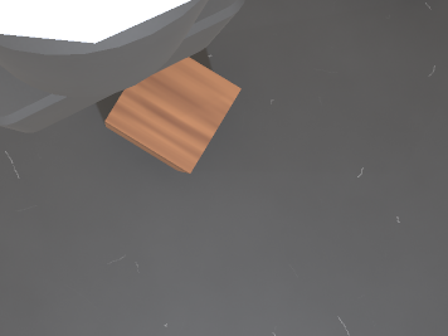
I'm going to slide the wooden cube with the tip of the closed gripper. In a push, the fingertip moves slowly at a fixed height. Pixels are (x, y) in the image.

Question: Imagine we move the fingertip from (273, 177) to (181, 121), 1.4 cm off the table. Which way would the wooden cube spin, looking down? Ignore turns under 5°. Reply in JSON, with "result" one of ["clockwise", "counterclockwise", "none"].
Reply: {"result": "none"}
